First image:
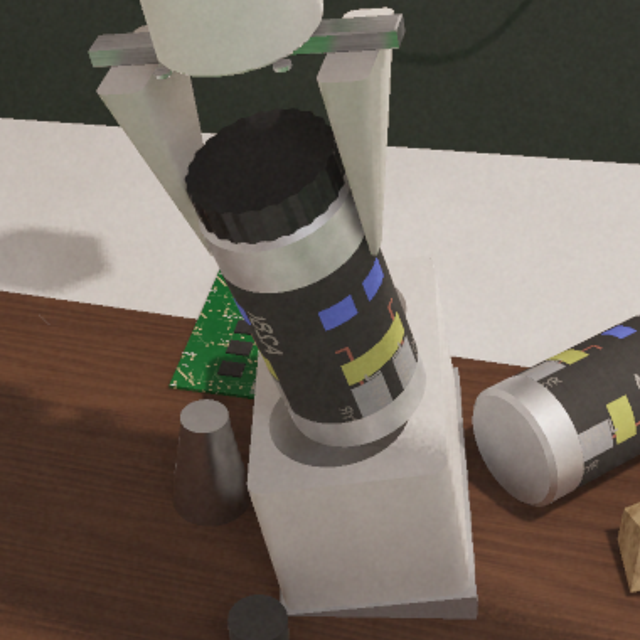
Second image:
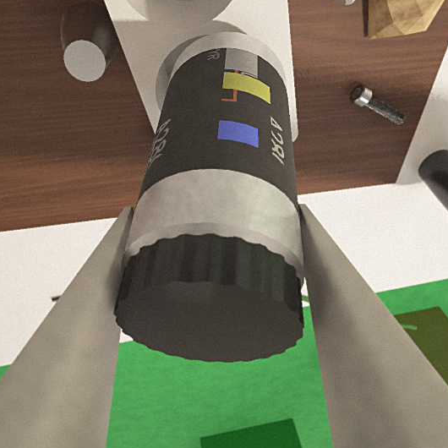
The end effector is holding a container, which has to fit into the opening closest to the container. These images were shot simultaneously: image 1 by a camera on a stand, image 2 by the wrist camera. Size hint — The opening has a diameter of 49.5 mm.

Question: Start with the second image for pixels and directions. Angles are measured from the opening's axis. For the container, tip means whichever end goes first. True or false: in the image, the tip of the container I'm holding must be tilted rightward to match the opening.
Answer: False
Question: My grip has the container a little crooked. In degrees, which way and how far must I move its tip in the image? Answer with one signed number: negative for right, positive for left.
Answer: 5°
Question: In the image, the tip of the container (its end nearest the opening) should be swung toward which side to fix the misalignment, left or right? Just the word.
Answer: left
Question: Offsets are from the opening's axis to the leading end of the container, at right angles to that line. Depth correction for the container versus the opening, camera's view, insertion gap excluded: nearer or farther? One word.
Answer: farther
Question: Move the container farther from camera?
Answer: Yes
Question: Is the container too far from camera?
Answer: No
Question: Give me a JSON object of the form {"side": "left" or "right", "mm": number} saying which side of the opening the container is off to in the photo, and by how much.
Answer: {"side": "right", "mm": 7.1}
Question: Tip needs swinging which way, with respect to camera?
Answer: Away from the camera.
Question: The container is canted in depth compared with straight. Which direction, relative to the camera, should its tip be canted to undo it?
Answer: Away from the camera
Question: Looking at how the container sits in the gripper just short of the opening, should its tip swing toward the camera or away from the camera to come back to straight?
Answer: Its tip should swing 7° away from the camera.
